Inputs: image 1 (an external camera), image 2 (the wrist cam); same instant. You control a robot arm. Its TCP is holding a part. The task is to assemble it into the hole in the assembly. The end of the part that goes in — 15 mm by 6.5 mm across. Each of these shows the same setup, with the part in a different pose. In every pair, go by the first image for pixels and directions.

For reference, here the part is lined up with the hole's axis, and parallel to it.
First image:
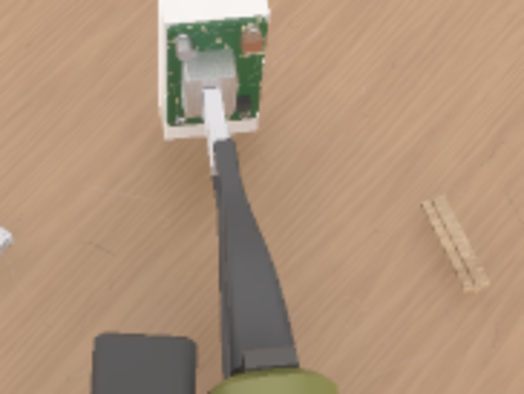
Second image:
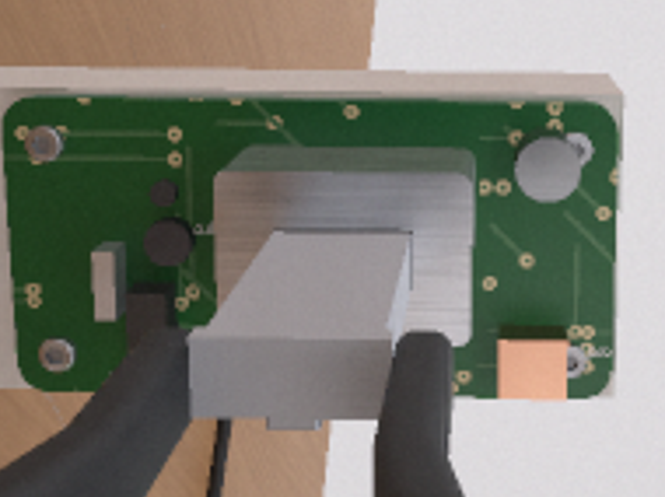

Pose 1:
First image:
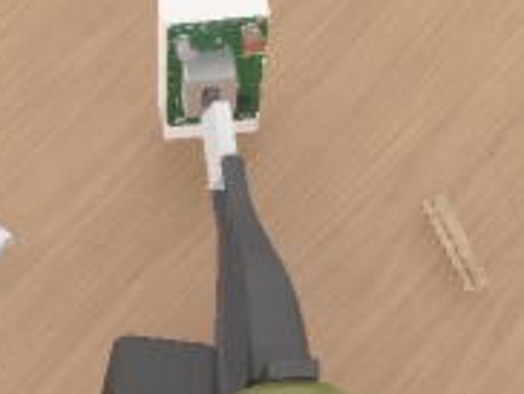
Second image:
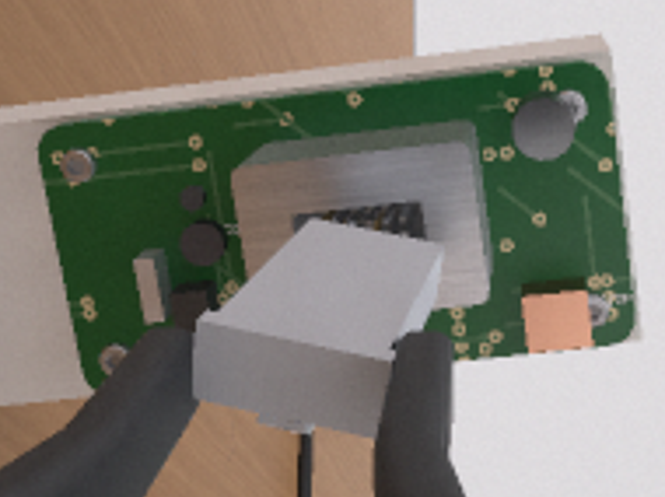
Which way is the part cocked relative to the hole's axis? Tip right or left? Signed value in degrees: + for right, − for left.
1
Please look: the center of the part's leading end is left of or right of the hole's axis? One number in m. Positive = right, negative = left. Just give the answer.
0.001
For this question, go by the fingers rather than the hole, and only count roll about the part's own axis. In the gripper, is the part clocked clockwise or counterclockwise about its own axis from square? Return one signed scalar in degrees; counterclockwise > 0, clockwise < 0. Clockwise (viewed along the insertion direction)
-8
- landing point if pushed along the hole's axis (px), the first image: [212, 94]
